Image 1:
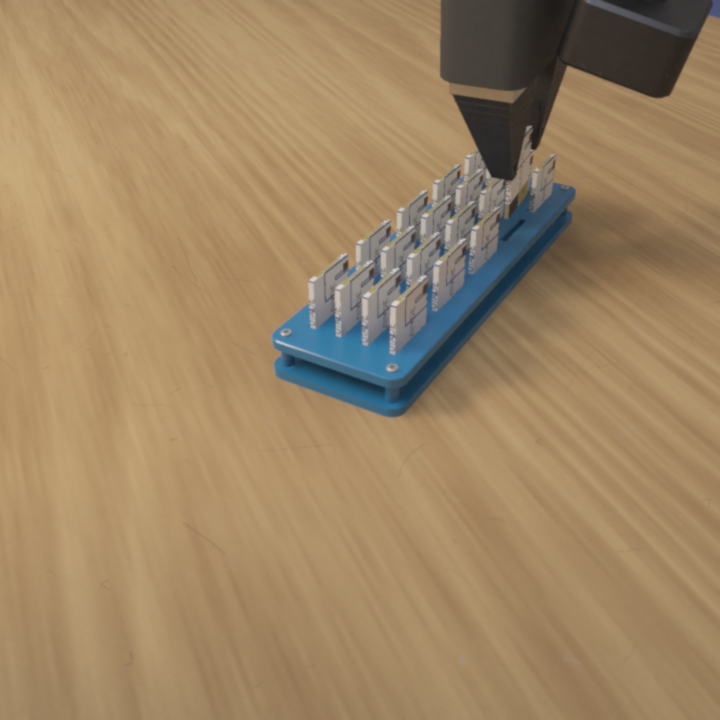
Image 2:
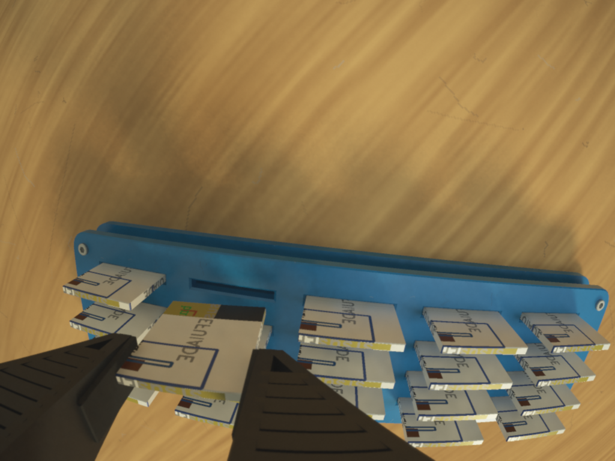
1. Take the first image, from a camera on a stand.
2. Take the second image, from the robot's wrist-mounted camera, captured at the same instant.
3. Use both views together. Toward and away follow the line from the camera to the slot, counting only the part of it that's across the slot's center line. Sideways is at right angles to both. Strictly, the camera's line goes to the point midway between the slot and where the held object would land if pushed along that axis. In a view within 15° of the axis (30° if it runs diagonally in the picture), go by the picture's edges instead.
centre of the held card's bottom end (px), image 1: [515, 206]
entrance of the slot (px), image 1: [513, 228]
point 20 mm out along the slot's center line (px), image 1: [517, 186]
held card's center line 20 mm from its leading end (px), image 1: [518, 164]
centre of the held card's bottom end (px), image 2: [218, 307]
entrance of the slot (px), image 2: [230, 290]
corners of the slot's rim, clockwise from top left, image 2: [190, 279], [274, 292], [273, 300], [190, 287]
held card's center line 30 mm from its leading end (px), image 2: [179, 383]
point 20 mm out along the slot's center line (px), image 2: [205, 325]
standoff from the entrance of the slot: 10.9 mm
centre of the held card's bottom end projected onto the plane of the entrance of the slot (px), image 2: [230, 290]
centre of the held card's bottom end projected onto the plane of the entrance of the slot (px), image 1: [513, 228]
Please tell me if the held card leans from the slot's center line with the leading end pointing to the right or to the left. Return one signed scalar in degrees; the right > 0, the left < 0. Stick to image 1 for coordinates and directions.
1
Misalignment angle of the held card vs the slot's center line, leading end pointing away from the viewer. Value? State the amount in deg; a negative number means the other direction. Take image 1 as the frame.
5
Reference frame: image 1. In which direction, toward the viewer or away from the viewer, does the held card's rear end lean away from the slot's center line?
toward
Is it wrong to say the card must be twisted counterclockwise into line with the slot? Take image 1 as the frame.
Yes
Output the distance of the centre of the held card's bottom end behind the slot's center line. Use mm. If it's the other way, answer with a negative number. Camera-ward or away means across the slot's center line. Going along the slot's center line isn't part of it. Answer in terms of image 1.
0.0
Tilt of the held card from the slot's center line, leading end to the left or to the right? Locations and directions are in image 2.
left
